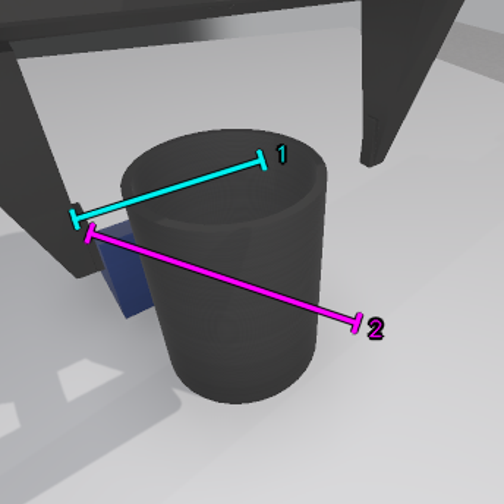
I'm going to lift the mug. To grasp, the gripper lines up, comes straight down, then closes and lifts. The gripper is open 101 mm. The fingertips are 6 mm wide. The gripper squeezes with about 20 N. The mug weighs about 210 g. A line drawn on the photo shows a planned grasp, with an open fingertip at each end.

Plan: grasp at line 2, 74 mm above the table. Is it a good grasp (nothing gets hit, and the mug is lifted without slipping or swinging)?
No
